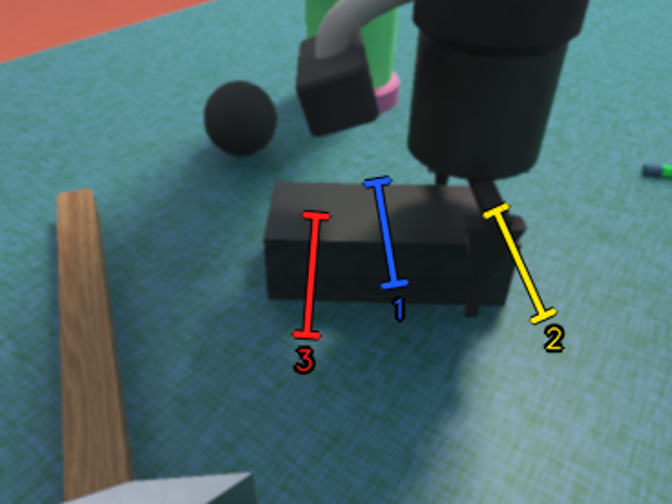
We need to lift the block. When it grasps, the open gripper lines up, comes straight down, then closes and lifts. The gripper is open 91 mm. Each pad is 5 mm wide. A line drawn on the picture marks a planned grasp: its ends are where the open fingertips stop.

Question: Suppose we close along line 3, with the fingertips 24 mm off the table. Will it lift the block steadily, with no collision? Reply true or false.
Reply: false
